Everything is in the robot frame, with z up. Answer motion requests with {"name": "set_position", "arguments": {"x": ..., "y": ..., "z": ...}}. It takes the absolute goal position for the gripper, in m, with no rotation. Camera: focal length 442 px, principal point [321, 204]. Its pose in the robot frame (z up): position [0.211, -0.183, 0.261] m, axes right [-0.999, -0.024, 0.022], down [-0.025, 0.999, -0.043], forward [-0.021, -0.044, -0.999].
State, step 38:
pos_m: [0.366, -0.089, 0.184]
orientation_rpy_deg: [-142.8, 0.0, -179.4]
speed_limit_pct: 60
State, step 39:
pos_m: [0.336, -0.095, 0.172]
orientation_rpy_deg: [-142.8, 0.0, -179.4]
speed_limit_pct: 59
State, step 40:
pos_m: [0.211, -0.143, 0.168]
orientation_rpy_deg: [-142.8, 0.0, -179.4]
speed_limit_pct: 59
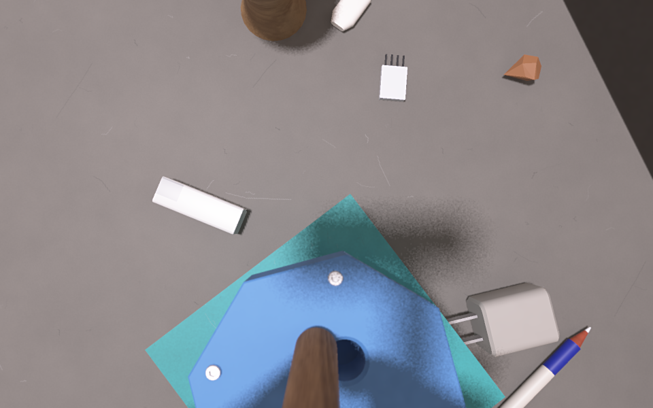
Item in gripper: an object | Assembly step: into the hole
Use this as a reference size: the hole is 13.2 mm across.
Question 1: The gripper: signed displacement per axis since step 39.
[-0.125, -0.048, -0.004]

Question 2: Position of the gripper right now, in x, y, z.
[0.211, -0.143, 0.168]

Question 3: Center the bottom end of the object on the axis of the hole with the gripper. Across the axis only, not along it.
{"name": "set_position", "arguments": {"x": 0.202, "y": -0.138, "z": 0.168}}
